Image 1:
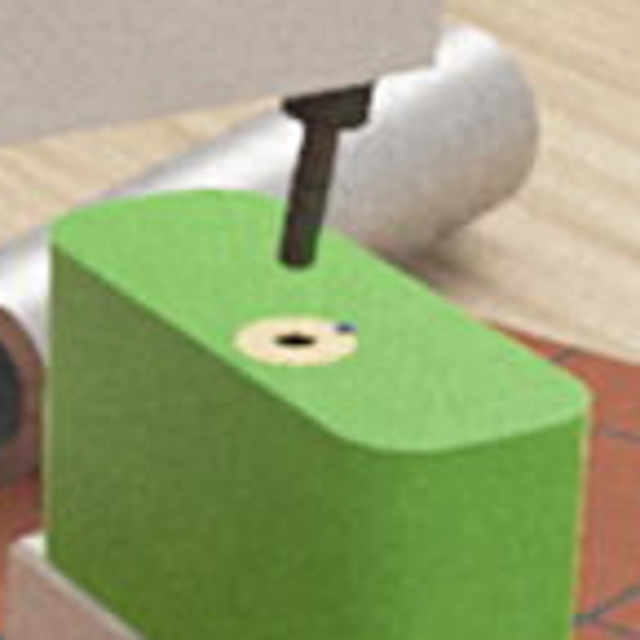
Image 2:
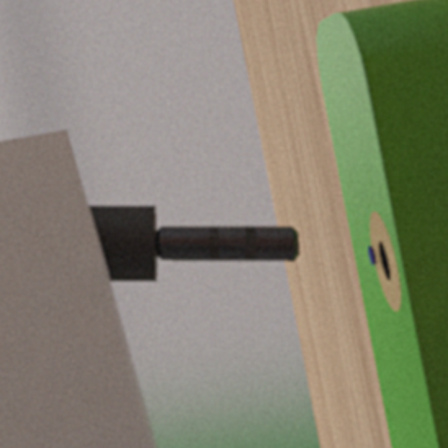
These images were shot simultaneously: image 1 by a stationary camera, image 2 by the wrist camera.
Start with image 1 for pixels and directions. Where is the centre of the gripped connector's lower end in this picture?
(294, 265)

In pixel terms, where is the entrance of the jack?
(295, 341)

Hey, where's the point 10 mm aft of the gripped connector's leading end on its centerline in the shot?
(316, 156)

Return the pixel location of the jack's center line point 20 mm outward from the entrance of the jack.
(305, 115)

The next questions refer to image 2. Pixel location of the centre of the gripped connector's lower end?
(298, 243)

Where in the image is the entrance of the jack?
(385, 260)

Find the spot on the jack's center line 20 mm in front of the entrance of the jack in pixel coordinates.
(186, 291)

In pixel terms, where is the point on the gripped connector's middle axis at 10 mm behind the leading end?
(196, 243)

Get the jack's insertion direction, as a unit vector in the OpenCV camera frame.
[0.98, -0.17, -0.07]

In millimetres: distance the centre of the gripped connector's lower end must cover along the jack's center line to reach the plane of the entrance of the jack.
8.4 mm

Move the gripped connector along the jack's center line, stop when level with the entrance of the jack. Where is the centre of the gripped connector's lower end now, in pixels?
(384, 230)

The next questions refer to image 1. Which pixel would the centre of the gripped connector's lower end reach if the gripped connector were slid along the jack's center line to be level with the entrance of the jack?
(290, 359)

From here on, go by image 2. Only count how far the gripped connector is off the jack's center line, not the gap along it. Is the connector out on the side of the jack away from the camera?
No

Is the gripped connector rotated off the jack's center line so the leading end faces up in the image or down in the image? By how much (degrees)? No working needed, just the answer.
9° down
